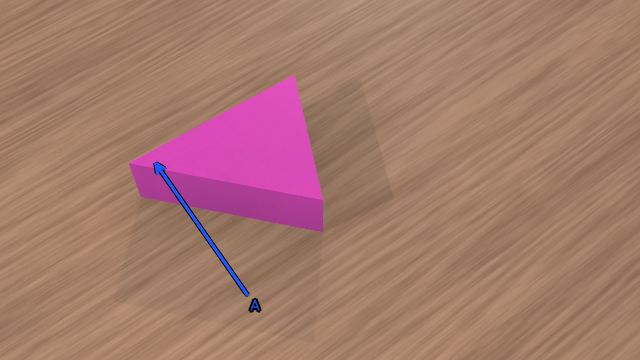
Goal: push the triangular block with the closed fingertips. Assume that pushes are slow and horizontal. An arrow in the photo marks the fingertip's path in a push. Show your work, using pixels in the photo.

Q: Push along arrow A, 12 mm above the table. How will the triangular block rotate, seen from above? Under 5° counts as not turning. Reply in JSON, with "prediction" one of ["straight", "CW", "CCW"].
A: Center of mass: [251, 161]
Path: [247, 294] to [156, 164]
Looking along the push, its line passes 25 mm left of the center of mass.
Pushing on the left turns it clockwise.
Answer: {"prediction": "CW"}
